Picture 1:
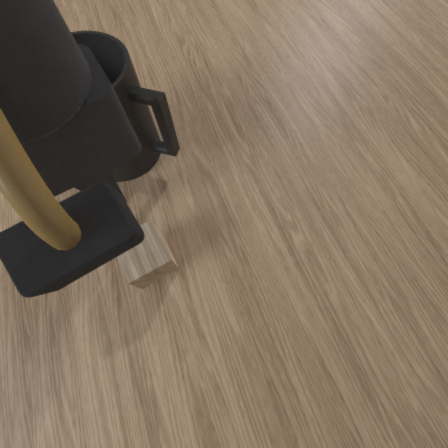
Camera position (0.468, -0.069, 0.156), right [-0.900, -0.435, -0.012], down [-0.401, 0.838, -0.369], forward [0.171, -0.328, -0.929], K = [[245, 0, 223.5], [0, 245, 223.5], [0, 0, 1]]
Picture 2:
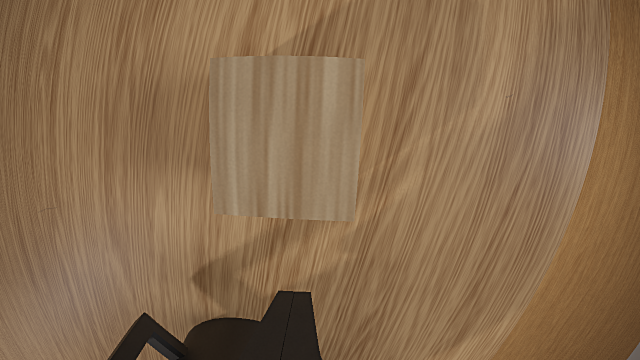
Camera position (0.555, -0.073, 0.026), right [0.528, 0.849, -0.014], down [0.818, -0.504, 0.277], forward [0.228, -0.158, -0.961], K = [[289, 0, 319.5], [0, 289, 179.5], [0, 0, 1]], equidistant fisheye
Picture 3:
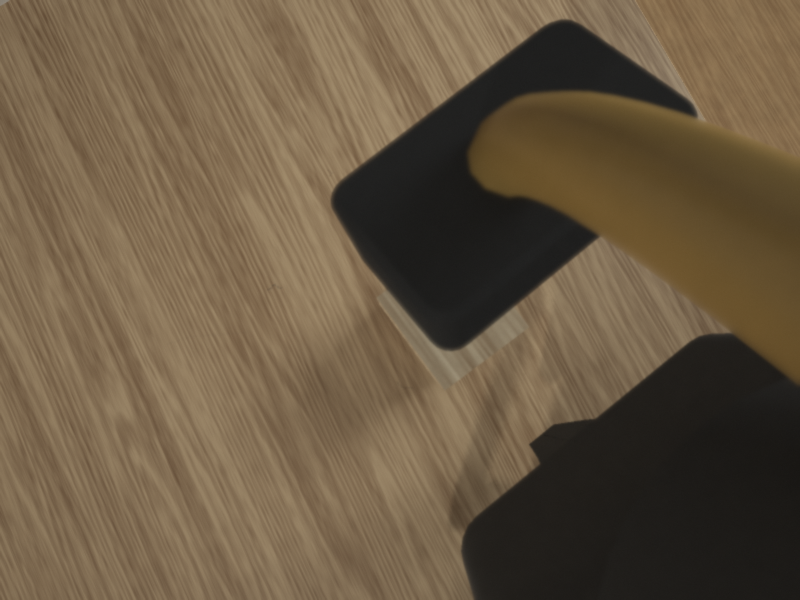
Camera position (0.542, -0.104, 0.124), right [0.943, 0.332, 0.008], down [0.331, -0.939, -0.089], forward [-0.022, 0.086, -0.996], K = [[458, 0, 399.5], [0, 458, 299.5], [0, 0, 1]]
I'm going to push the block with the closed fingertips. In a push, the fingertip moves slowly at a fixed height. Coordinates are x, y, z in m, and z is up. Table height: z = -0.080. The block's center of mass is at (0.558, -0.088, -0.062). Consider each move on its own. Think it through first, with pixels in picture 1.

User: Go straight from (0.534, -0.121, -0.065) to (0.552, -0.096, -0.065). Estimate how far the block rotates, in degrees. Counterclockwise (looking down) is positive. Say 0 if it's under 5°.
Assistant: Center of mass: (146, 255)
Path: (187, 235) to (158, 251)
Looking along the push, its line passes 0.001 m left of the center of mass.
That leaves almost no lever to turn it.
Answer: 0

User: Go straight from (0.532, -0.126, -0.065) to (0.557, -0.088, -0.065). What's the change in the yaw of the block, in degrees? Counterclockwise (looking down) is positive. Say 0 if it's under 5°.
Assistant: Center of mass: (146, 255)
Path: (192, 232) to (148, 255)
The line of the push goes through the center of mass.
That leaves almost no lever to turn it.
Answer: 0

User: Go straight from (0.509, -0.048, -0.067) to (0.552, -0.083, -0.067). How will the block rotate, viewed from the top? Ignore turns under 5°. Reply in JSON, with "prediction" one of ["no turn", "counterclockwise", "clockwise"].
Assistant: Center of mass: (146, 255)
Path: (172, 322) to (151, 263)
Looking along the push, its line passes 0.001 m right of the center of mass.
That leaves almost no lever to turn it.
Answer: {"prediction": "no turn"}

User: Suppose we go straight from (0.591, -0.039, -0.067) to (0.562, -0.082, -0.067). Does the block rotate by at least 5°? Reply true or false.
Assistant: Center of mass: (146, 255)
Path: (87, 289) to (141, 260)
The line of the push goes through the center of mass.
That leaves almost no lever to turn it.
Answer: false
